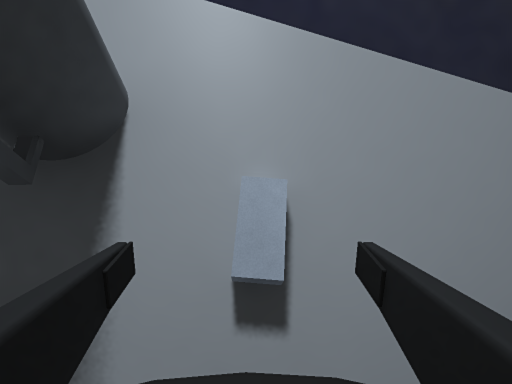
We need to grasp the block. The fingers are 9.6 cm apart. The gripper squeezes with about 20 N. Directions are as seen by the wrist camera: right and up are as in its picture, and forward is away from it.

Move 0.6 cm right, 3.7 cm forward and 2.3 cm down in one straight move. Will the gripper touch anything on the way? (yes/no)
yes
